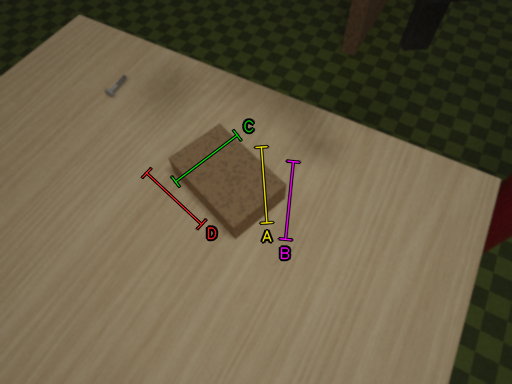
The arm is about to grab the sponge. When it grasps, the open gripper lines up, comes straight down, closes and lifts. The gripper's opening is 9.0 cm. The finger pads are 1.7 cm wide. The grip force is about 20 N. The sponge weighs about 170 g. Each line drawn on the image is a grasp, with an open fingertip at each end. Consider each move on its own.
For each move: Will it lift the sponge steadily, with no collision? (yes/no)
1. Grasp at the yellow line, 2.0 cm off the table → no
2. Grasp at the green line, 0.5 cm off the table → yes
